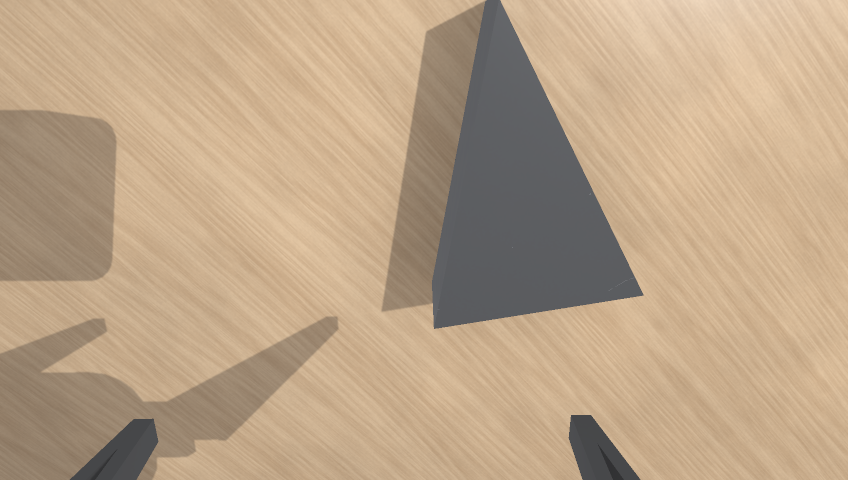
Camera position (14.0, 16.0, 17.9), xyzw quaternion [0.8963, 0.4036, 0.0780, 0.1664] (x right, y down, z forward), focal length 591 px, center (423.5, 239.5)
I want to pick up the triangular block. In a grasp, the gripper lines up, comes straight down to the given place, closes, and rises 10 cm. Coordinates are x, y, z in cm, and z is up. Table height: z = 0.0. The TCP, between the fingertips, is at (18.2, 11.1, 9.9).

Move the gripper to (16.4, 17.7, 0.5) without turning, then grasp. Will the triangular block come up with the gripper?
Yes.

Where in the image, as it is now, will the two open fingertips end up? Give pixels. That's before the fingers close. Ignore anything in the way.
(398, 37) and (642, 35)

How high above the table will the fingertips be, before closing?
0.5 cm

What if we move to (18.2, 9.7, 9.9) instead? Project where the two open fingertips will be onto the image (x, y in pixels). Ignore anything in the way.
(105, 473) and (506, 469)

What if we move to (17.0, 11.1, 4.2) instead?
(215, 250) and (488, 247)

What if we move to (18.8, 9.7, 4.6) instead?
(228, 335) and (493, 332)
